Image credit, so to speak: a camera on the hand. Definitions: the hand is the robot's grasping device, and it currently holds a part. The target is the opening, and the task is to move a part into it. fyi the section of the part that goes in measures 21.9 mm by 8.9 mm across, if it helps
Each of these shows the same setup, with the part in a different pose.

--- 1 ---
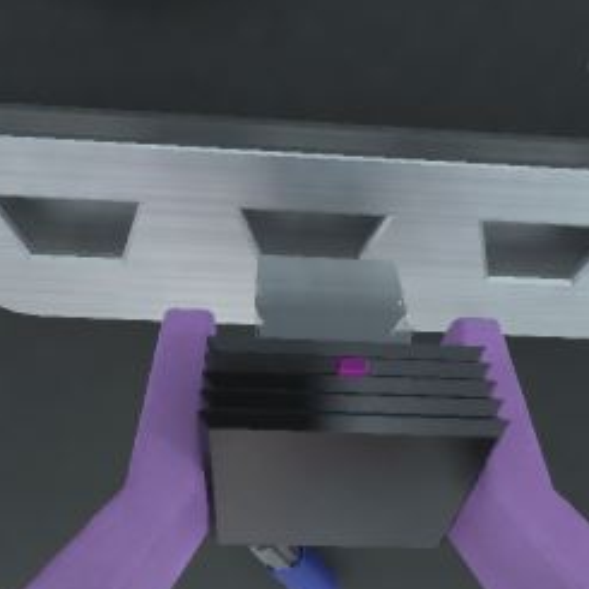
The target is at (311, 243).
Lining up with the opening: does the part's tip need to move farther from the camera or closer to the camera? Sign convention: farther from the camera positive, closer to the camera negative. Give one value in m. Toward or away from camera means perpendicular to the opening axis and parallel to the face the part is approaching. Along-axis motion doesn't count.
-0.0025
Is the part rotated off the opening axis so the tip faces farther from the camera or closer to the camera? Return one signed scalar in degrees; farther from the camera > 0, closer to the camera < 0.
-1.1
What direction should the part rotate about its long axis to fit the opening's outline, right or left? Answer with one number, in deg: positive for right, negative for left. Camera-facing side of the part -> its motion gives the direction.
0.0
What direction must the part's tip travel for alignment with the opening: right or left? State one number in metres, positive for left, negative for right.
0.0017
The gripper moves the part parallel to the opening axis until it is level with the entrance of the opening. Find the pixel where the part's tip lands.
(321, 255)
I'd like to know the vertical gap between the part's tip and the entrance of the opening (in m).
0.0071

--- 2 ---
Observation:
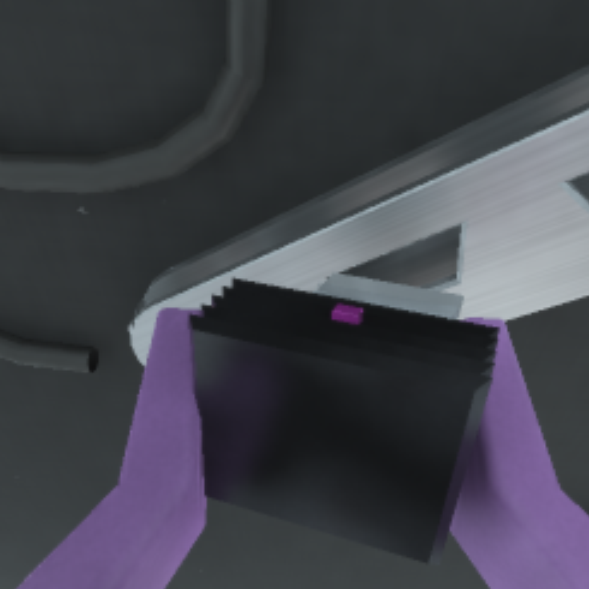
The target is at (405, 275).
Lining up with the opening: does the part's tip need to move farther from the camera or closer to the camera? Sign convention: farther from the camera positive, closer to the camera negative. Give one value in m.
0.0014
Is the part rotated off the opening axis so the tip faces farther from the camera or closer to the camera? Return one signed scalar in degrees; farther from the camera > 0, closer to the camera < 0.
18.8
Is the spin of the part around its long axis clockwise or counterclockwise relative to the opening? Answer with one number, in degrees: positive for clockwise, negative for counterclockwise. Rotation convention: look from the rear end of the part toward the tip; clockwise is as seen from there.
29.8
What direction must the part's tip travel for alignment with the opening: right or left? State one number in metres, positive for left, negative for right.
-0.0020
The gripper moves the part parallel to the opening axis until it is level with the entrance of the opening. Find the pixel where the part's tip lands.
(394, 269)
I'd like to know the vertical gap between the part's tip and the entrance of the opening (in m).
0.0100

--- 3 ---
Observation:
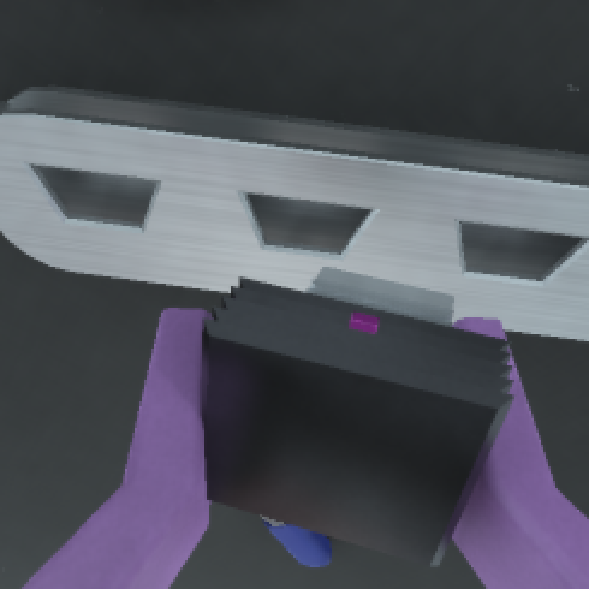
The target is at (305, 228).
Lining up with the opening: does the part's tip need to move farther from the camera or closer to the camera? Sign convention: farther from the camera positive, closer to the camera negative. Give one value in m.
-0.0006
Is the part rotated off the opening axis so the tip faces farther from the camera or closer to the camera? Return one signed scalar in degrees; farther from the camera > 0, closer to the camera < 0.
14.0
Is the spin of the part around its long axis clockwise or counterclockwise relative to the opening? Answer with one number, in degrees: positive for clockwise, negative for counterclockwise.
0.0
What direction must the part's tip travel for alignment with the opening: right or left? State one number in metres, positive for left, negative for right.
0.0151
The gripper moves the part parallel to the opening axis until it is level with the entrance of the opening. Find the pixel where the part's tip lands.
(383, 238)
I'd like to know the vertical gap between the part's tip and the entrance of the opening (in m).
0.0193

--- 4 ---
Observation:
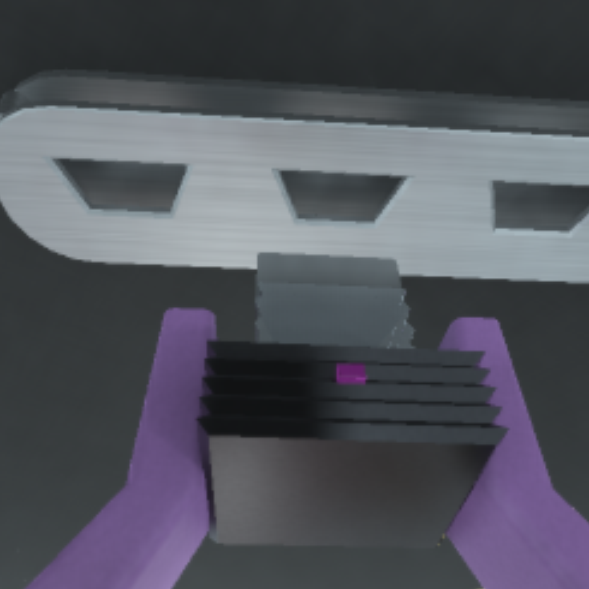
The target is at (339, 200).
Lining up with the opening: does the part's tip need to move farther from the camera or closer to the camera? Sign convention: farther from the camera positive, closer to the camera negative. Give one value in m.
0.0032
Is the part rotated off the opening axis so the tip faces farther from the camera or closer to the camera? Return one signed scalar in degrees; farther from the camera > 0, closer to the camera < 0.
5.7
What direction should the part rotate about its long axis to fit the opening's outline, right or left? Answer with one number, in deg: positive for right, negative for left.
0.0
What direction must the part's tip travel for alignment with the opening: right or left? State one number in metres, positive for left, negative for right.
-0.0037
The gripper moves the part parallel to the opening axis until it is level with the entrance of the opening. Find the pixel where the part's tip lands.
(319, 188)
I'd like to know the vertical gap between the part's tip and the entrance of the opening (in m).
0.0234
